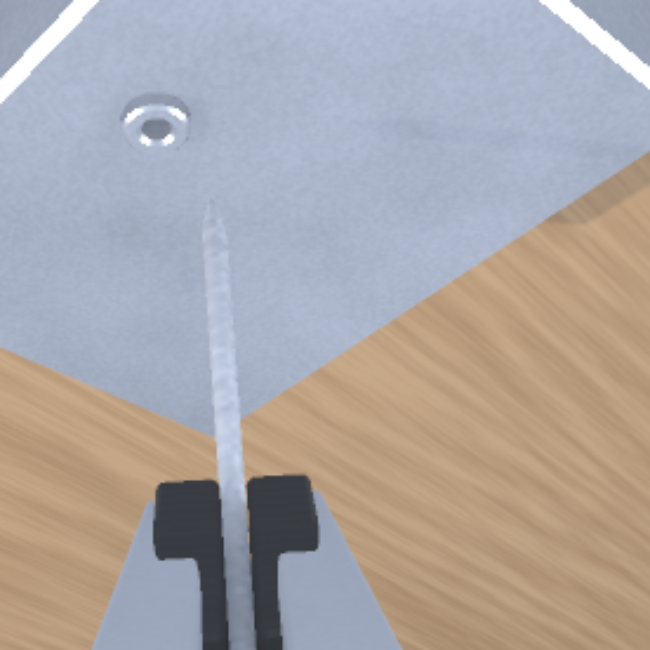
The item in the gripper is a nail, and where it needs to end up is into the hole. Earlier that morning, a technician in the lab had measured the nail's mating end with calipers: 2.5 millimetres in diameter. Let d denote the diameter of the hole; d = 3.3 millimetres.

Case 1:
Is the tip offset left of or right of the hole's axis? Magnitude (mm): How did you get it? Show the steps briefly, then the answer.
Tip at (212, 197), hole at (156, 132)
Gap along the axis ≈ 10.1 mm
Pushed straight in, it lands at (208, 125)
Its miss has a component of 51.6 px right
Scale that way ≈ 9.12 px/mm
Offset = 51.6 / 9.12 = 5.7 mm
Final answer: right, 5.7 mm
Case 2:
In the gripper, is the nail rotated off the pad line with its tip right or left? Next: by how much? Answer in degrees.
left, 1°
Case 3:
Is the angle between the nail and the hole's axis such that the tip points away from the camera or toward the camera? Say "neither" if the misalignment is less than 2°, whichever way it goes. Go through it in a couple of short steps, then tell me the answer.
Tip at (212, 197)
30 mm back along its center line: (229, 445)
If it were straight, that would be at (225, 437)
The difference has a component of 9.3 px away from the camera
At about 5.42 px/mm, that's 9.3 / 5.42 = 1.7 mm
Its rear end leans asin(1.7 / 30) = 3° that way, so its tip points toward the camera
Final answer: toward
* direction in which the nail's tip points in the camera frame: [-0.06, -0.92, 0.38]
